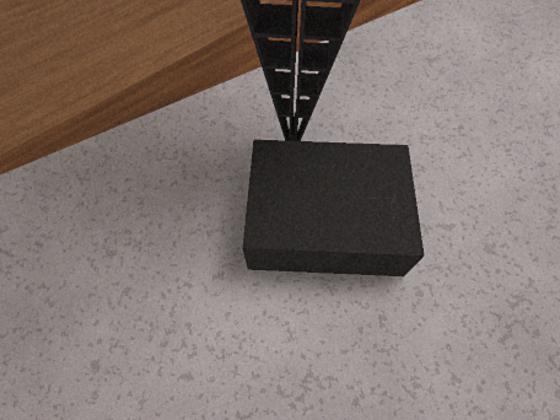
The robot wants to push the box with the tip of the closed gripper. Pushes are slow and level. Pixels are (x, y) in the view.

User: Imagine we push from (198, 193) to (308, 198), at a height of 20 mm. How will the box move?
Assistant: It slides along with almost no turn.
